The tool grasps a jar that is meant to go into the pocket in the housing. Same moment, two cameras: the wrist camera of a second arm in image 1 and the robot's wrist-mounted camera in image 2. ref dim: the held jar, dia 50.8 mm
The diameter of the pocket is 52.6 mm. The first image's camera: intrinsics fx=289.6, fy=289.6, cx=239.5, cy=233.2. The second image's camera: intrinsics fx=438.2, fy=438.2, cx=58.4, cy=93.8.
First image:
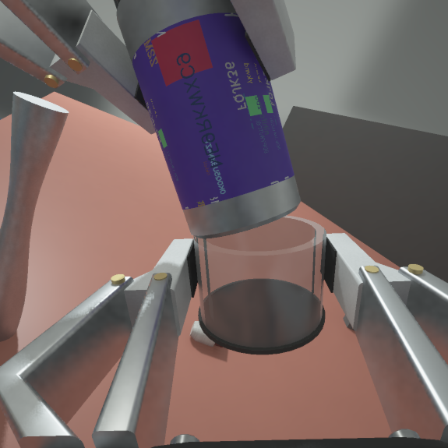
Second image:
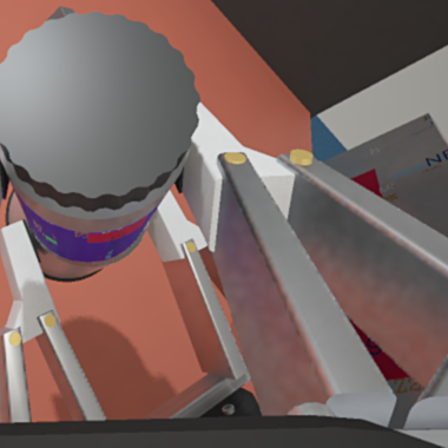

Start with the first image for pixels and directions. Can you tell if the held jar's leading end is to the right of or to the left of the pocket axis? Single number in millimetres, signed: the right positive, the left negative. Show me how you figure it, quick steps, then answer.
Leading end at [246, 219], pocket at [258, 230]
Gap along the axis ≈ 6.6 mm
Pushed straight in, it lands at [246, 233]
Its miss has a component of 12.3 px to the left
Scale that way ≈ 2.15 px/mm
Offset = 12.3 / 2.15 = 5.7 mm
Final answer: -5.7
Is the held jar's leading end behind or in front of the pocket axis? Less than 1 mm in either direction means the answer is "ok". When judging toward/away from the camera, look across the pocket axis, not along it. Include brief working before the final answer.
The first image: leading end at [246, 219], pocket at [258, 230]
The second image: leading end at [85, 204], pocket at [88, 195]
Let g be the gap along the axis, d the offset away from the first image's camera, and s the offset to the right in the first image
s ≈ -5.7 mm
In the first image it looks 5.0 mm out along the axis: 0.95 g + 0.31 d + 0.01 s = 5.0
In the second image it looks 2.0 mm across the axis (down is positive): -0.94 d + 0.35 s = 2.0
Solving: g = 6.7 mm, d = -4.2 mm
Final answer: In front
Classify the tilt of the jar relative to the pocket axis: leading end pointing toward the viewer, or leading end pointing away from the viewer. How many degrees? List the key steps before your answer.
If it were straight, the jar would be seen about 74° from end-on
It's seen about 80° from end-on
Its back end leans 80 - 74 = 6° away from the viewer, so its leading end points toward the viewer
Final answer: Toward, 6 deg
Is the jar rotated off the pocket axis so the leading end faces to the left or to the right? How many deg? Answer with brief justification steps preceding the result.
Leading end at [246, 219]
50 mm back along its center line: [212, 106]
If it were straight, that would be at [241, 98]
The difference has a component of 31.0 px to the left
At about 2.46 px/mm, that's 31.0 / 2.46 = 12.6 mm
Its back end leans asin(12.6 / 50) = 15° that way, so its leading end points to the right
Final answer: Right, 15 deg
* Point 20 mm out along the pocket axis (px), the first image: [258, 188]
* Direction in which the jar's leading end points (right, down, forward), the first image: [0.29, 0.94, 0.20]
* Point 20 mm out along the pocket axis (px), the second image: [102, 181]
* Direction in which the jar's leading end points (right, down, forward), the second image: [0.03, 0.47, 0.88]
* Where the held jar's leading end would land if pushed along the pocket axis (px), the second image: [81, 208]
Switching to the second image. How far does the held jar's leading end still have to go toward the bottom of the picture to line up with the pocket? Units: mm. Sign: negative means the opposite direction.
-6.2
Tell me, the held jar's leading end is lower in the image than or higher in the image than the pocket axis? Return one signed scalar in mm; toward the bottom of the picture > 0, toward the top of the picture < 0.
6.2
